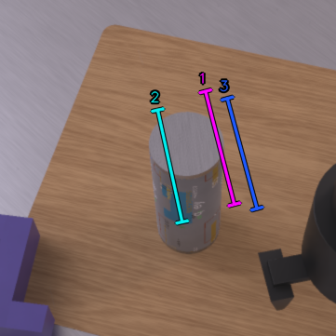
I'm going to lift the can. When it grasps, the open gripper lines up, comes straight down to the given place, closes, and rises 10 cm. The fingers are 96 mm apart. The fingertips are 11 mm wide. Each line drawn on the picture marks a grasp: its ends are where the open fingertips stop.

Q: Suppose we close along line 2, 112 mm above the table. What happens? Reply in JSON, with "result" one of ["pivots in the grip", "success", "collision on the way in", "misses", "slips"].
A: {"result": "success"}
